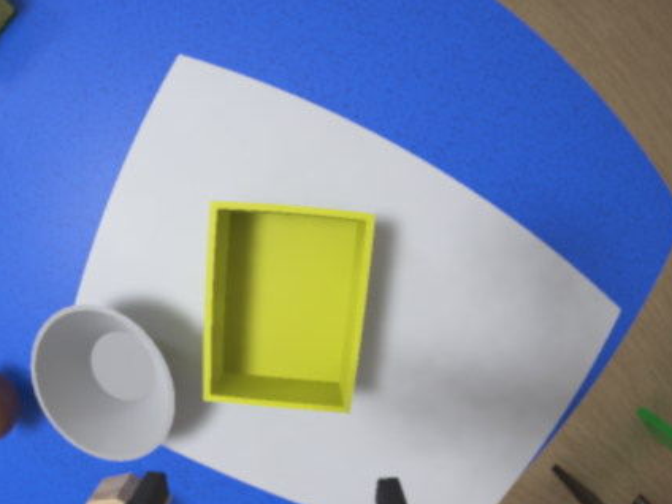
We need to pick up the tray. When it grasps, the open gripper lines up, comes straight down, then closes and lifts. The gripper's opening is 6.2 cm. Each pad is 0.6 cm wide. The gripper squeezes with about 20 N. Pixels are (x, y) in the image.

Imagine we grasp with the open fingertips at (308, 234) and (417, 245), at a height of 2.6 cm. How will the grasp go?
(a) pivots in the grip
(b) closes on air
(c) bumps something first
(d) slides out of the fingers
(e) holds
e
